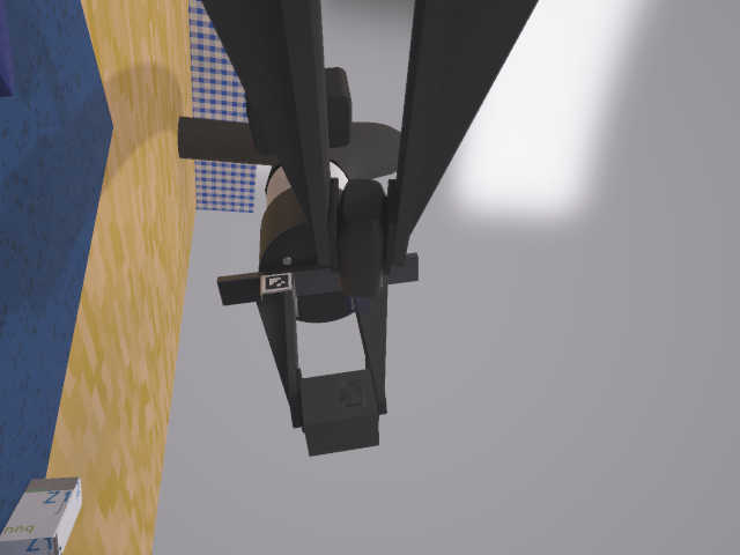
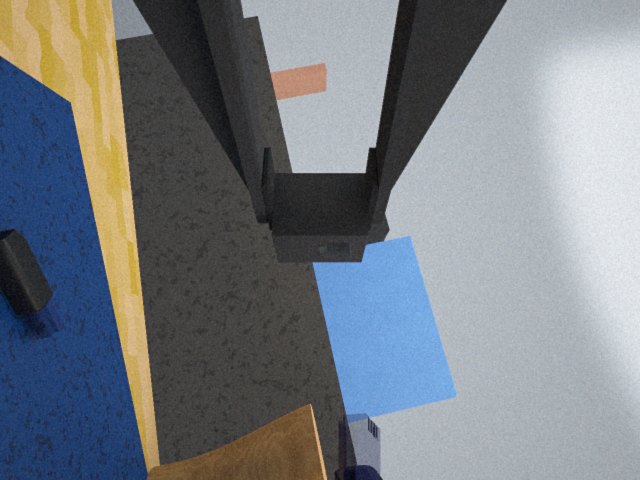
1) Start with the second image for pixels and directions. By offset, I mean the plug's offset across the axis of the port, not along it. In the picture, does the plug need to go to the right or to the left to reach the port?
It needs to go to the left.
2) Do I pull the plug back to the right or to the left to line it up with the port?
left
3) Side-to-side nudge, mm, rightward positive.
-4.8 mm
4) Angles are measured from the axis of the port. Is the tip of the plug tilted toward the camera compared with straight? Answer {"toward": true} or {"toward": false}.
{"toward": true}
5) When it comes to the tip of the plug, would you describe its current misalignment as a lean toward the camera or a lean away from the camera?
Toward
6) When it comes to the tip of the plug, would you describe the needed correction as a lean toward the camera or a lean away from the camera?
Away
